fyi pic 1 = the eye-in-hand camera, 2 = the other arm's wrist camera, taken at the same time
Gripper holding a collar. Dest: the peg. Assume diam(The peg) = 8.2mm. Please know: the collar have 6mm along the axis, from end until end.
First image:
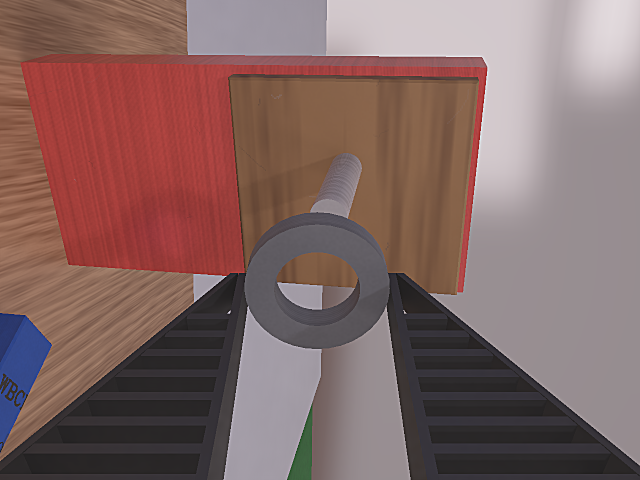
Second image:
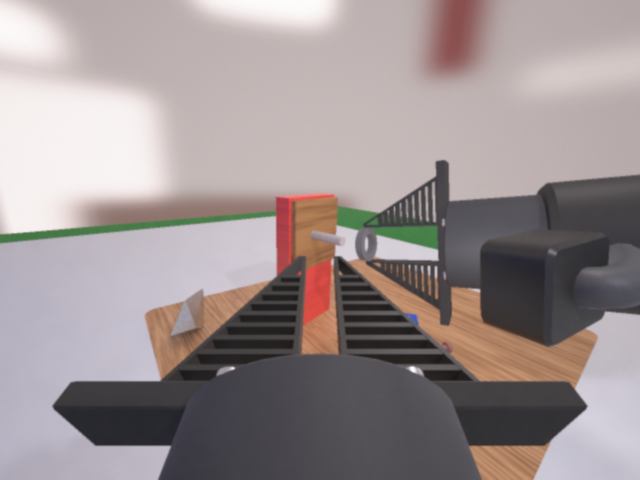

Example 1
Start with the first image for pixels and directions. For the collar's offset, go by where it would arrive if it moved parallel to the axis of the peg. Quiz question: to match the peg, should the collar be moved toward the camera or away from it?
Toward it

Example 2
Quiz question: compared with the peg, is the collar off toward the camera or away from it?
Away from it

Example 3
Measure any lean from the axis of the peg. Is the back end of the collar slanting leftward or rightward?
It slants rightward.

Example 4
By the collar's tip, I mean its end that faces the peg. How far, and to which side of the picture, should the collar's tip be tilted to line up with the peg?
9° to the right
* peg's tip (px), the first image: [328, 216]
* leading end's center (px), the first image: [317, 275]
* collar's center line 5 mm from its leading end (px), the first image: [317, 288]
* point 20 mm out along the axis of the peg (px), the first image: [312, 260]
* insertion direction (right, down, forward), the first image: [0.17, -0.44, 0.88]
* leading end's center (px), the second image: [363, 243]
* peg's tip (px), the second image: [342, 241]
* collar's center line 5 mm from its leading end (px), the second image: [368, 244]
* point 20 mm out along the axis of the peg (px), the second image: [364, 246]
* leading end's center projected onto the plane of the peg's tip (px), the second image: [346, 240]
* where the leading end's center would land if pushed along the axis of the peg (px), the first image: [329, 238]

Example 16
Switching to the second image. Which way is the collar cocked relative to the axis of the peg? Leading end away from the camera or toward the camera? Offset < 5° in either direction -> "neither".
neither

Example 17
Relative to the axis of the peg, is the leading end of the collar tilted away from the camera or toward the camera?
away

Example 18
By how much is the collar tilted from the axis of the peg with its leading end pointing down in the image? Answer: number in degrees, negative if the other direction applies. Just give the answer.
+9

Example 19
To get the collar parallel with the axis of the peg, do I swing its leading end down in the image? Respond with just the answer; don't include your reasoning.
no
